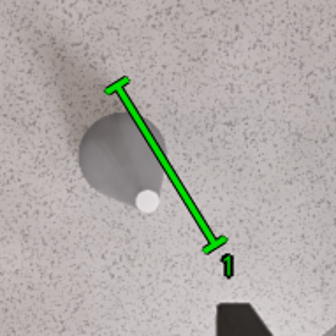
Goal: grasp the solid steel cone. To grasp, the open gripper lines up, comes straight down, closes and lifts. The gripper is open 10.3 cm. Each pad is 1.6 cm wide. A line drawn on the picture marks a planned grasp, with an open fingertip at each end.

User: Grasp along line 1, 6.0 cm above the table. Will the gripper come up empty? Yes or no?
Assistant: Yes
